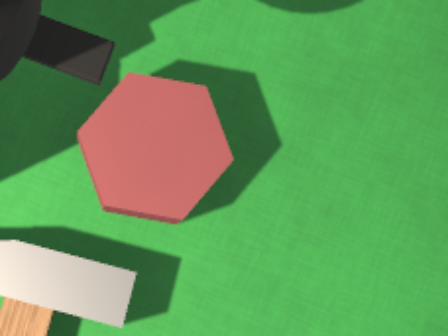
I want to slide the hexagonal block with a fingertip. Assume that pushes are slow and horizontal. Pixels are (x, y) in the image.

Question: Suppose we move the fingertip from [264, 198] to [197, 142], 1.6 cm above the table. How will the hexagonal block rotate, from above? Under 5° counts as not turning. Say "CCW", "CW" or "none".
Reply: CCW
